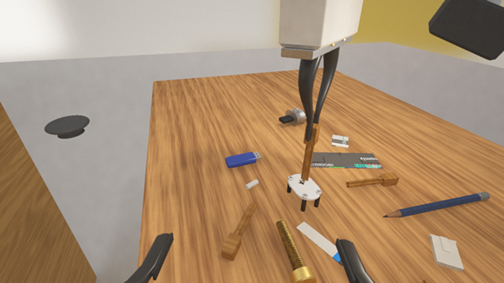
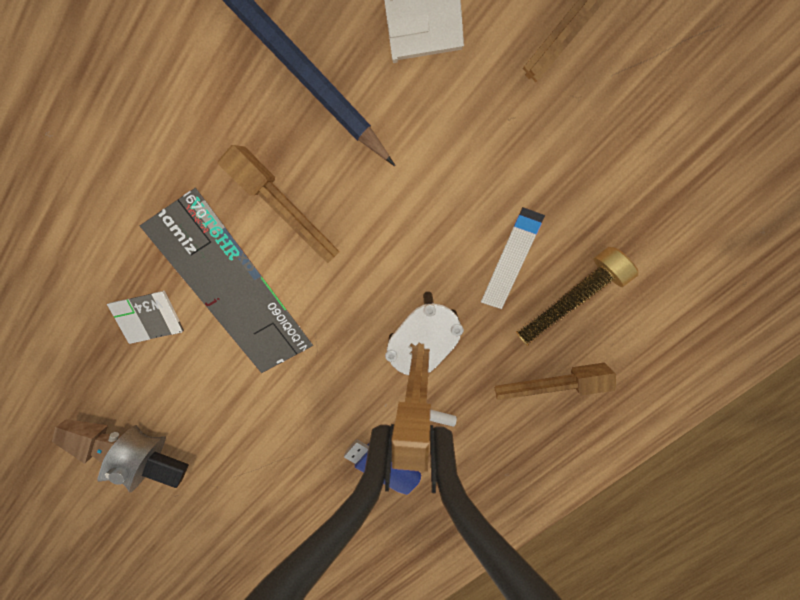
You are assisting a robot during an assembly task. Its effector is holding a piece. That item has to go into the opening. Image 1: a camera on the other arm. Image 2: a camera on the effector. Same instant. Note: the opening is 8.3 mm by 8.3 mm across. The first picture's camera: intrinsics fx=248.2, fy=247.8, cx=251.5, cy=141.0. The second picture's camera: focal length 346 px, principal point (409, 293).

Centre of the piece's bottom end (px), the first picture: (304, 179)
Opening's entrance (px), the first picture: (301, 182)
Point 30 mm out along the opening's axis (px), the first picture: (305, 160)
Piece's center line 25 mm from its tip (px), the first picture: (307, 159)
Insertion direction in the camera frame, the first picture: [-0.01, 0.86, 0.52]
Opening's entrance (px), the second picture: (416, 349)
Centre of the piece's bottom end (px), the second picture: (421, 350)
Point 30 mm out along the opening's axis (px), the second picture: (417, 385)
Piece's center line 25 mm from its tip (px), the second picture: (418, 381)
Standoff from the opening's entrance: 7 mm
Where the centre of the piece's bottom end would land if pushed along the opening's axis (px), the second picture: (420, 343)
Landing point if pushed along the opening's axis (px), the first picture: (303, 184)
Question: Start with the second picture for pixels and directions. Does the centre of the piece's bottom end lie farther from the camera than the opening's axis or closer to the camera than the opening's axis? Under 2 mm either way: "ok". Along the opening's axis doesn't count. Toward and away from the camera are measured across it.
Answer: Closer
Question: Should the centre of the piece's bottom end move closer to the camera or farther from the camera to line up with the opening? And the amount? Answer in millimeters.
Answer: 3 mm farther
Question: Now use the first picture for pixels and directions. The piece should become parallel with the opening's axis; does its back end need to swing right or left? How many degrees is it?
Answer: 0 degrees
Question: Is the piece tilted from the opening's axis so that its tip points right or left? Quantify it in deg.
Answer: 0 degrees
